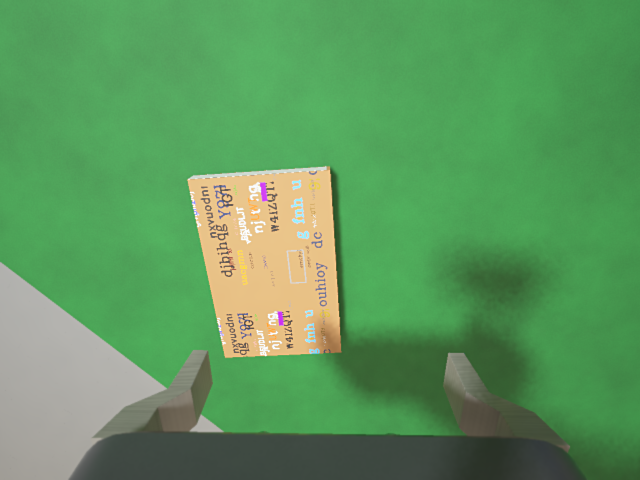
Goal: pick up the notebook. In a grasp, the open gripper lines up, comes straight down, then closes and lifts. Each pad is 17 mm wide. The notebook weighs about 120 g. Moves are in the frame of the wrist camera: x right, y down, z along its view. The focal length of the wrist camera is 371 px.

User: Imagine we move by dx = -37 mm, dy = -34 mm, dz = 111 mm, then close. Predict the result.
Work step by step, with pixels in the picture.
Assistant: Open fingertips: (204, 265) and (339, 266)
Their height above the table: 5 mm
Way in: clear.
The fingers overlap it by 7 mm from their tips.
Width at the pads: 90 mm
Once gripped, the pads press on it head-on.
Weight: about 120 g
Center of mass: (272, 270), 3 mm horizontally from the middle of where it's gripped
The pads can hold that.
Answer: It's held firmly, and lifts cleanly.
